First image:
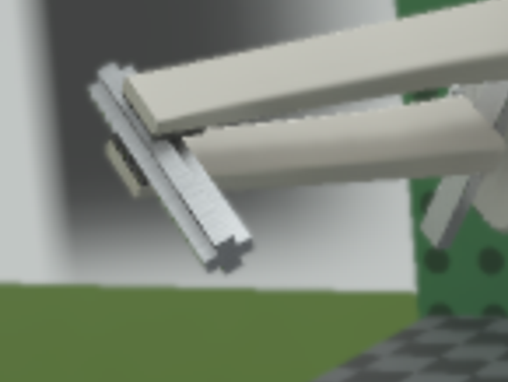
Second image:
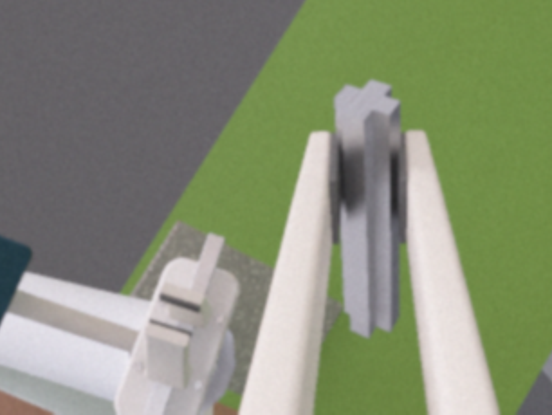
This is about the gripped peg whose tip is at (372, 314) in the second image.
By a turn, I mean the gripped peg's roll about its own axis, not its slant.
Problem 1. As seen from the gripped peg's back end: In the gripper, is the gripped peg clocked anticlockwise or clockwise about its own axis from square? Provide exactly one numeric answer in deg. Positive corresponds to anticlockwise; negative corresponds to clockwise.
-27.7
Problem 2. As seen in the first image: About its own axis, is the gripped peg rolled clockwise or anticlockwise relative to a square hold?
Anticlockwise
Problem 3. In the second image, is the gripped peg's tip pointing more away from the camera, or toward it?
Away
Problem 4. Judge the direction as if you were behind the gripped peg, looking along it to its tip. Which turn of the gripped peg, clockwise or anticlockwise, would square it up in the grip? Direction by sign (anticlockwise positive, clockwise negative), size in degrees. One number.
27.7
